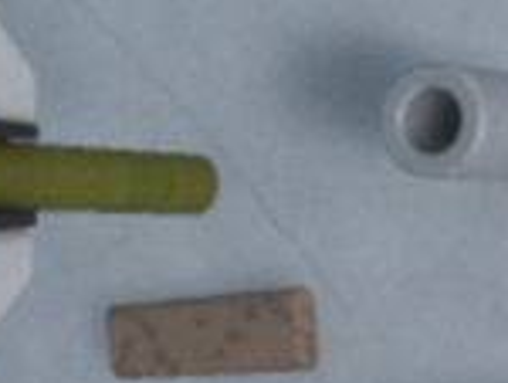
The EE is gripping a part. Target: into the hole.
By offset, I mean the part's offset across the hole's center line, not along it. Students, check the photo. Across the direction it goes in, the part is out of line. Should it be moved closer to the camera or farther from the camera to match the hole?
Closer

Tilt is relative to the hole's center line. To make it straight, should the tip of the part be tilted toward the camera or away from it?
The tip should be tilted 2° away from the camera.

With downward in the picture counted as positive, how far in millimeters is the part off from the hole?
+8.9 mm

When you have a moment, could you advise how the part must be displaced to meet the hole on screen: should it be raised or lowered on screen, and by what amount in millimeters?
Raised, 8.9 mm

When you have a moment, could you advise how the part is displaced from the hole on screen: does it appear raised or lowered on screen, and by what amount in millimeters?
Lowered, 8.9 mm
